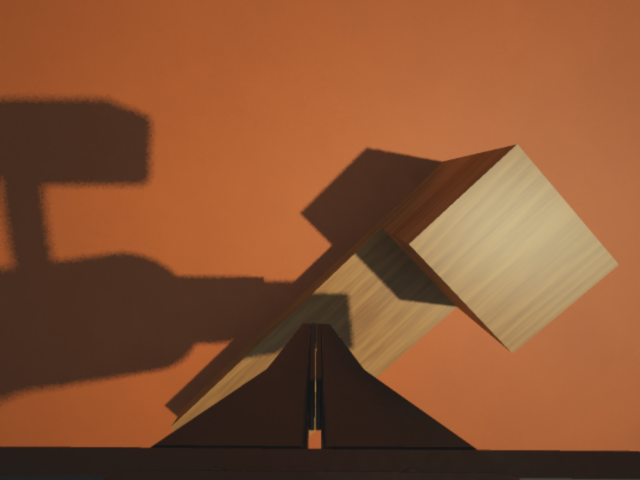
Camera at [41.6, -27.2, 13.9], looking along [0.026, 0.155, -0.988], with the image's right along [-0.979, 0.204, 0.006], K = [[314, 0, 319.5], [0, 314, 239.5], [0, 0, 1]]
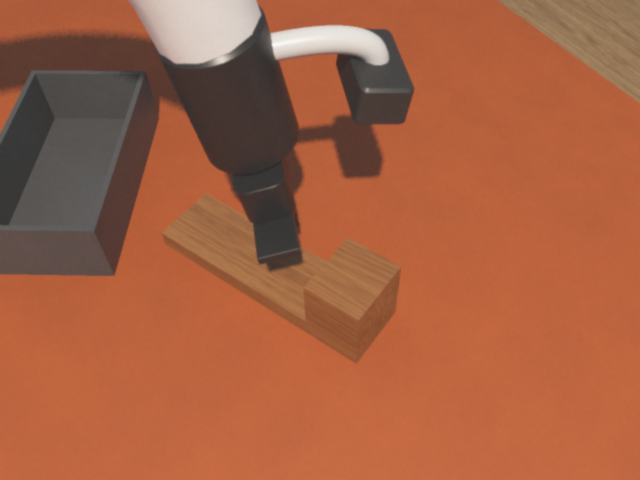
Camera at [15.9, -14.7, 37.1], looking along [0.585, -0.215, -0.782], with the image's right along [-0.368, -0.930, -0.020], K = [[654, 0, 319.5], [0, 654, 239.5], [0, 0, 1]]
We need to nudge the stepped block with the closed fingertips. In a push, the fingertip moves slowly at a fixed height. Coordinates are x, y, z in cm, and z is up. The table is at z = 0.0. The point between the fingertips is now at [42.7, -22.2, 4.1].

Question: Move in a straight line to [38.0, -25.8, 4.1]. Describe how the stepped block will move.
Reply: It slides, and turns clockwise by about 10° (seen from above).
